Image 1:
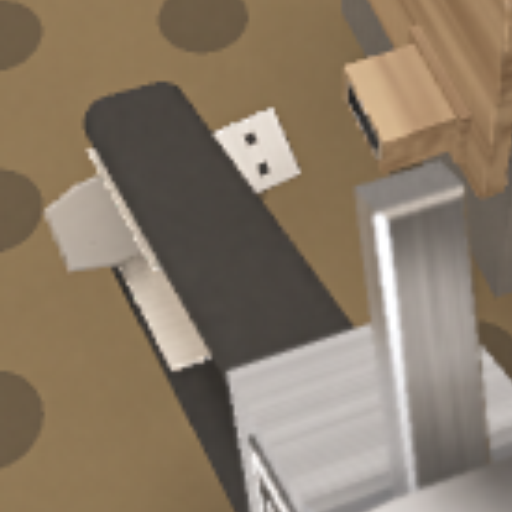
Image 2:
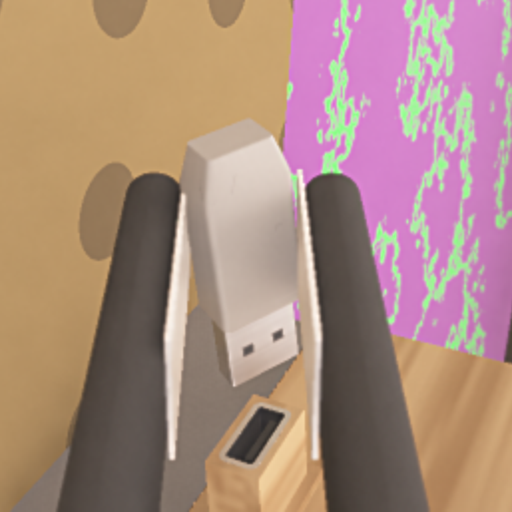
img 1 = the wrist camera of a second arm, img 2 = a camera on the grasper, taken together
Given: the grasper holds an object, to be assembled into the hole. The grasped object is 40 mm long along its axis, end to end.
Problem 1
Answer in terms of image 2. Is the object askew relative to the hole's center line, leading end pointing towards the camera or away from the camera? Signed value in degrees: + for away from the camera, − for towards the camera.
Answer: 5
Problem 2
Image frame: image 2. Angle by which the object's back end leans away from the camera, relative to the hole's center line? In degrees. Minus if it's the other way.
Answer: -5
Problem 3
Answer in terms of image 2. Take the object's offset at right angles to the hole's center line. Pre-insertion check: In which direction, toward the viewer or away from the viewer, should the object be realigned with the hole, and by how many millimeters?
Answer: Away from the viewer, 0.7 mm
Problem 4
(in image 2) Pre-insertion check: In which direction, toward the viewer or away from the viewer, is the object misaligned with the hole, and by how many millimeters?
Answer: Toward the viewer, 0.7 mm
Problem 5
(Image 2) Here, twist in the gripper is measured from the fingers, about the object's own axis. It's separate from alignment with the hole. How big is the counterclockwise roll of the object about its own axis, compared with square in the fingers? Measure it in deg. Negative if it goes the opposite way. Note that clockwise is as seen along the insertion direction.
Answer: 30
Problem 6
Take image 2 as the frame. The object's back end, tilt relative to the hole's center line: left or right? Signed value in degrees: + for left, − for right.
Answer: 3
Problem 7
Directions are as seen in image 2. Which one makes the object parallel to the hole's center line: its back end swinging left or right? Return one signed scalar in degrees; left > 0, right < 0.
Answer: -3
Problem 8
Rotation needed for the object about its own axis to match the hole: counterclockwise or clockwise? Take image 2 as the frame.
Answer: Counterclockwise
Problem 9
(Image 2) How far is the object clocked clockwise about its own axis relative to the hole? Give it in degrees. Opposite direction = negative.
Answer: 33
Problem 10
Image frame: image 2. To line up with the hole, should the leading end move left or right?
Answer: Left
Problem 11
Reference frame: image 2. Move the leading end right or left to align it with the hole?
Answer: Left
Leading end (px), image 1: (284, 141)
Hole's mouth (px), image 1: (363, 120)
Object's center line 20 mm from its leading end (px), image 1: (174, 189)
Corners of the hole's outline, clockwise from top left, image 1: (348, 83), (378, 139), (377, 156), (348, 101)
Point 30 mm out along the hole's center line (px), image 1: (195, 176)
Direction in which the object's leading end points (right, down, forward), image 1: [0.88, -0.36, 0.32]
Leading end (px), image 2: (259, 363)
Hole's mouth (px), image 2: (256, 434)
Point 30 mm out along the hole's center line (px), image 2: (245, 273)
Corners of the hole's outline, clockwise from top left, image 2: (259, 406), (286, 414), (252, 465), (224, 456)
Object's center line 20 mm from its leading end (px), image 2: (245, 258)
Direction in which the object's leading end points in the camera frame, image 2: [0.11, 0.91, 0.39]
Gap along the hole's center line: 14.2 mm
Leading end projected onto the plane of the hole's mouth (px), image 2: (264, 437)
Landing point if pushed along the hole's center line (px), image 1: (363, 114)
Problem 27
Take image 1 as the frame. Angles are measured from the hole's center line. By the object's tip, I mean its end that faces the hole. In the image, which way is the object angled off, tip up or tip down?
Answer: Tip up
